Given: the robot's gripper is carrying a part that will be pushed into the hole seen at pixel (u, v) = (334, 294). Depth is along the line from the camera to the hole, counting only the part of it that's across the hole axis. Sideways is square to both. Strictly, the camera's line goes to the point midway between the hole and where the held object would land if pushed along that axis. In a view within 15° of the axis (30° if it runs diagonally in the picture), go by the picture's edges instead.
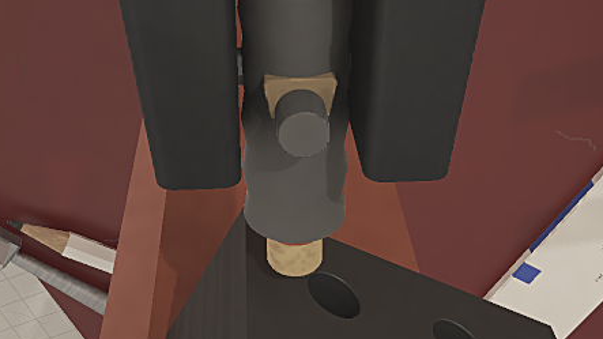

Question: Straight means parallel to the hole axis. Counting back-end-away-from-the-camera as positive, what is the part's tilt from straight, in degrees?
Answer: -14.2 degrees
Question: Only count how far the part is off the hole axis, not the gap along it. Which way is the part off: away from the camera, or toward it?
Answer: toward
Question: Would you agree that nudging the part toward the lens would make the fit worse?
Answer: Yes
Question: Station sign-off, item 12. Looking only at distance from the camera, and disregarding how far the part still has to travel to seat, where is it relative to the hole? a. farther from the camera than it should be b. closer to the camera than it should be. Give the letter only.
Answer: b
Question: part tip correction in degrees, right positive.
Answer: -24.2
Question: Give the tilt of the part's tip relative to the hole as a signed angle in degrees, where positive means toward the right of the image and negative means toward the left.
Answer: +24.2°
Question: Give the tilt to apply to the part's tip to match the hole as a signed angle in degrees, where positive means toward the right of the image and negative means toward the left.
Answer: -24.2°
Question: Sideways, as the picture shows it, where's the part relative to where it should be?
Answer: Too far left
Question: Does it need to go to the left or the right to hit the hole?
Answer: right
